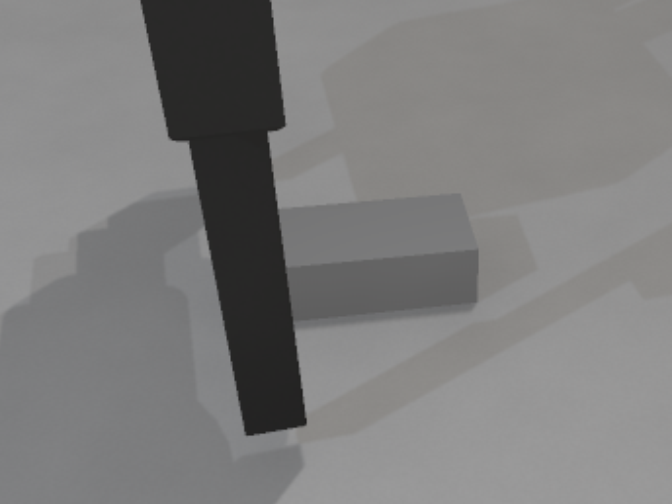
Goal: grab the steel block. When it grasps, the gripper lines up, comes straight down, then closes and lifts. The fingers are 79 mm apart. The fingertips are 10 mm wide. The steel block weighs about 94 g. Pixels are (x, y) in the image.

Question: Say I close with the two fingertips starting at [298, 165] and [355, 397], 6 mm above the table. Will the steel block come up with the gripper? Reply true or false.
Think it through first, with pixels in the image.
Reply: Way in: clear.
The fingers overlap it by 7 mm from their tips.
Width at the pads: 20 mm
Once gripped, the pads press on it head-on.
Weight: about 94 g
Center of mass: [359, 257], 7 mm horizontally from the middle of where it's gripped
The pads can hold that.
Answer: true
